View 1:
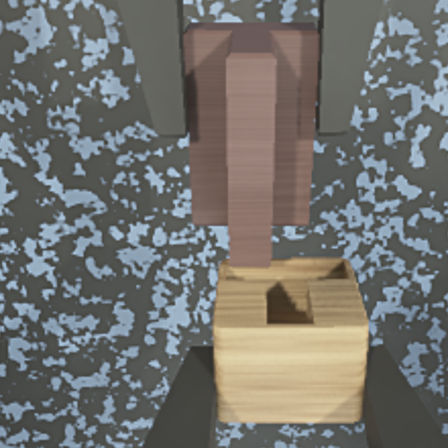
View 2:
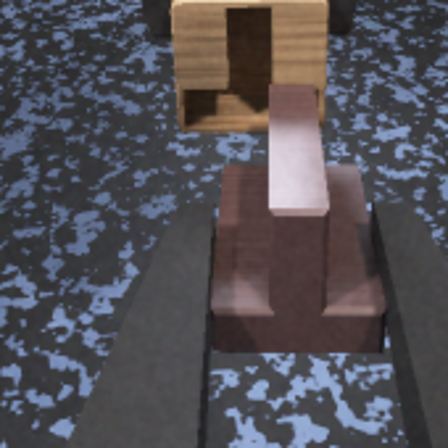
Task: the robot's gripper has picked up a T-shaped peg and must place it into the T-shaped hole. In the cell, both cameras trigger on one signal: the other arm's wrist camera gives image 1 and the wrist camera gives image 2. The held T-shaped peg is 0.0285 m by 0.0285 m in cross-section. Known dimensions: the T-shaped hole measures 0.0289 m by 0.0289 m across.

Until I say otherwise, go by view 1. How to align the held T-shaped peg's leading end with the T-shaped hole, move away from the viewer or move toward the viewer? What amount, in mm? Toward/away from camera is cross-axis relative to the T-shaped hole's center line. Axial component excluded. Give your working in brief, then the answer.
View 1: tip at (250, 237), T-shaped hole at (287, 289)
View 2: tip at (290, 144), T-shaped hole at (250, 70)
Let g be the gap along the axis, d the offset away from view 1's camera, and s the offset to the right in view 1
s ≈ -8.5 mm
In view 1 it looks 12.3 mm out along the axis: 0.87 g + 0.49 d + 0.02 s = 12.3
In view 2 it looks 15.6 mm out along the axis: 0.49 g + 0.87 d - 0.01 s = 15.6
Solving: g = 6.3 mm, d = 14.3 mm
=> 14.3 mm toward

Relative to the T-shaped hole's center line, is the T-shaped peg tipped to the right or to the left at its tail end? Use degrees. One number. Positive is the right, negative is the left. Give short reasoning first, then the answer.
Tip at (250, 237)
30 mm back along its center line: (251, 116)
If it were straight, that would be at (248, 113)
The difference has a component of 3.0 px to the right
At about 4.6 px/mm, that's 3.0 / 4.6 = 0.7 mm
Its tail end leans asin(0.7 / 30) = 1° that way, so its tip points to the left
=> 1

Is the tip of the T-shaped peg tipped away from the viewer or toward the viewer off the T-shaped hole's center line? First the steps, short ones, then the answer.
If it were straight, the T-shaped peg would be seen about 65° from end-on
It's seen about 60° from end-on
Its tail end leans 65 - 60 = 5° toward the viewer, so its tip points away from the viewer
=> Away
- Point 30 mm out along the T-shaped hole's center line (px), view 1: (288, 160)
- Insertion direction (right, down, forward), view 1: [0.02, 0.90, 0.43]
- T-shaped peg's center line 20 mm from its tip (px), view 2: (293, 195)
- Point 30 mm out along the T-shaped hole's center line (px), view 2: (250, 152)
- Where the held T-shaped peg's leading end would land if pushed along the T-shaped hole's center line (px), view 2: (289, 127)
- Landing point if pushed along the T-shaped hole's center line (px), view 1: (250, 260)
